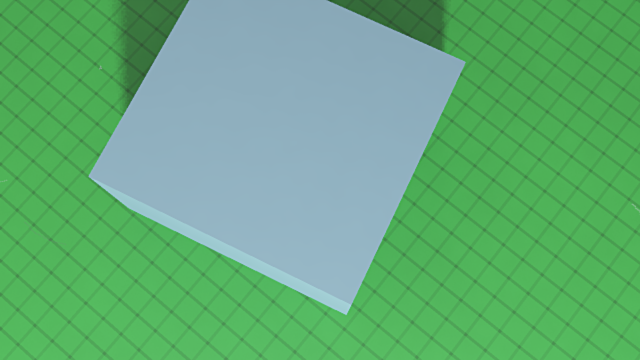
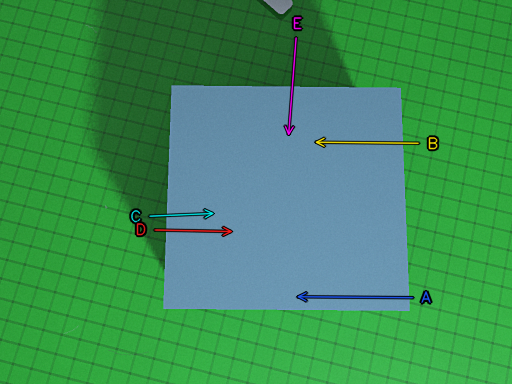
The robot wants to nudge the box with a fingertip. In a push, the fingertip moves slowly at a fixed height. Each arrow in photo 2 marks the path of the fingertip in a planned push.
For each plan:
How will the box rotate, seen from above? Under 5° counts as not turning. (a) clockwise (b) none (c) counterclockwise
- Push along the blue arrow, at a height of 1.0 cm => a
